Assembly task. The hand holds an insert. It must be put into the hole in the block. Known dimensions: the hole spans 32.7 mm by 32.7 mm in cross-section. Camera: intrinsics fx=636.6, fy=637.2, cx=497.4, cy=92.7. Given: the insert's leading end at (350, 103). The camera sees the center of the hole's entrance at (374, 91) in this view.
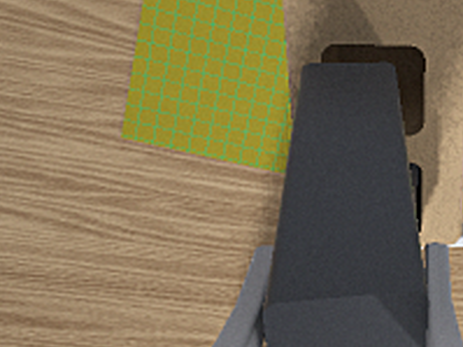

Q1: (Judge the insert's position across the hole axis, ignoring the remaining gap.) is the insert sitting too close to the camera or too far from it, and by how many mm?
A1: too far from the camera, 3.1 mm
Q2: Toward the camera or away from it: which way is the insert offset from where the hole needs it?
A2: Away
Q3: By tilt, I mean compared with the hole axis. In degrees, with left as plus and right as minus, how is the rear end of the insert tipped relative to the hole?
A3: -5.6°
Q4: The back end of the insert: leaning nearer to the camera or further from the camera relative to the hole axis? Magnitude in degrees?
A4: further, 1.1°
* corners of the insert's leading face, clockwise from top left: (300, 63), (395, 62), (395, 140), (306, 144)
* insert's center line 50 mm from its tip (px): (350, 198)
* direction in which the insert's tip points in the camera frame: [-0.20, -0.46, 0.87]
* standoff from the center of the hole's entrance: 5.4 mm
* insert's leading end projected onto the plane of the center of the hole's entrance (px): (351, 96)
